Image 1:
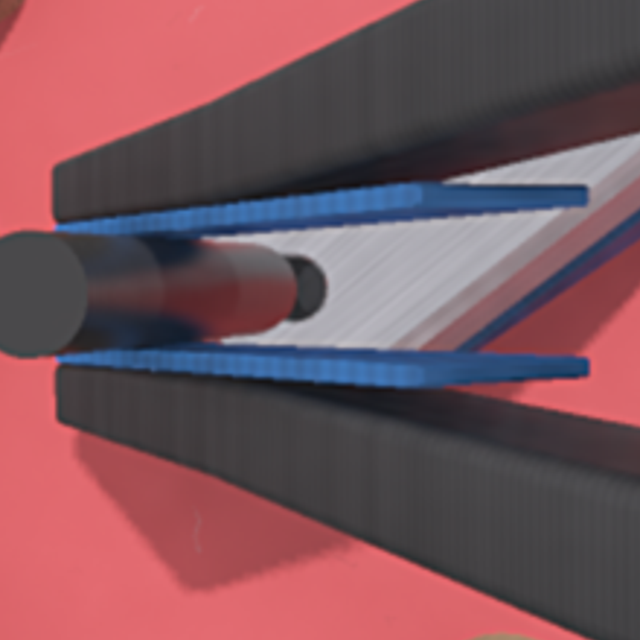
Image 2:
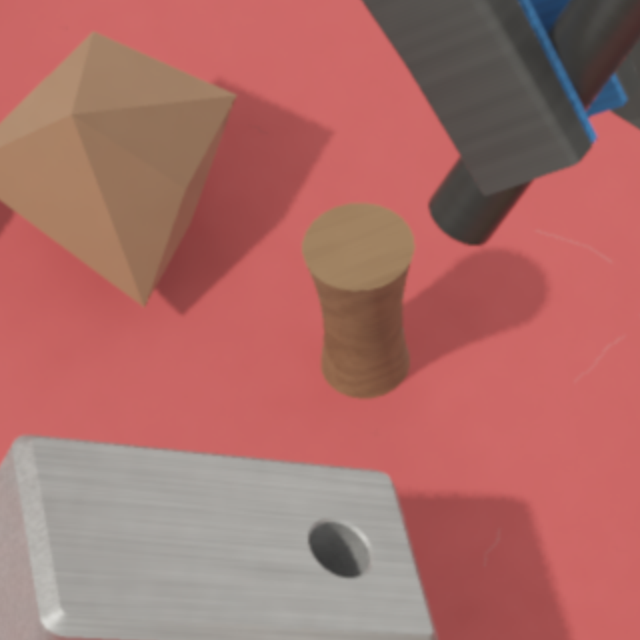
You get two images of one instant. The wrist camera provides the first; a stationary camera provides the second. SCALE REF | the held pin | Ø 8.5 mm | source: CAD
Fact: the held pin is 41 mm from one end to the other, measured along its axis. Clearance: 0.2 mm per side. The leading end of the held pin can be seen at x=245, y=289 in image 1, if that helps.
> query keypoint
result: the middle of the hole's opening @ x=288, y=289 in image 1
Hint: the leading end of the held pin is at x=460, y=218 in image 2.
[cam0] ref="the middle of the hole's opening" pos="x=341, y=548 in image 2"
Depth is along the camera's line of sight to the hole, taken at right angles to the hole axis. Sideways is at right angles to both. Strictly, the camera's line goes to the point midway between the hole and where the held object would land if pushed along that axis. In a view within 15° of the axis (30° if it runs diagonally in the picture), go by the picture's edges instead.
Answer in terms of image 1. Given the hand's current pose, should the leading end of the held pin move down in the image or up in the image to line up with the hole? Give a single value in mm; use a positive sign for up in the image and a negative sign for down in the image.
-0.5
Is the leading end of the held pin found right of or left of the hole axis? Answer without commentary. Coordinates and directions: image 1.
Right
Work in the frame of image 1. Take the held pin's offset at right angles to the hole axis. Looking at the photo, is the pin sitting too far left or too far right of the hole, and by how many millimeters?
Too far right, 12.9 mm
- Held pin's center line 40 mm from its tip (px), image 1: x=33, y=294
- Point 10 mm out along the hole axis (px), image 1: x=262, y=290
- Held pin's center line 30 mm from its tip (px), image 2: x=593, y=34
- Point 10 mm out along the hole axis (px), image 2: x=374, y=505
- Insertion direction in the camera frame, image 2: [-0.46, 0.59, 0.67]
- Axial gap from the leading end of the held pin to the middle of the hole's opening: 55.1 mm
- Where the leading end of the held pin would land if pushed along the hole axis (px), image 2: x=263, y=489
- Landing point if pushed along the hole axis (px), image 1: x=400, y=285
